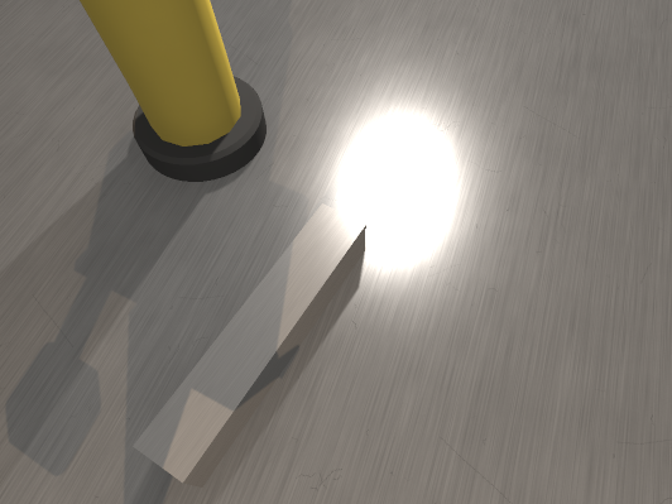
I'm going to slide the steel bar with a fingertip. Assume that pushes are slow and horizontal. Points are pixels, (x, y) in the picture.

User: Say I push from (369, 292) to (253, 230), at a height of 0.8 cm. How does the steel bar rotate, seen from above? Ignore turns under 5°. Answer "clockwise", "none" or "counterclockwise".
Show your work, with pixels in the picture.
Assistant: In the picture, it goes mostly left.
The center of mass is at (267, 332). Projected to the push's height, it's at (269, 336).
The push's line passes above the center of mass.
Pushing left, above the center of mass, turns it counterclockwise.
Answer: counterclockwise
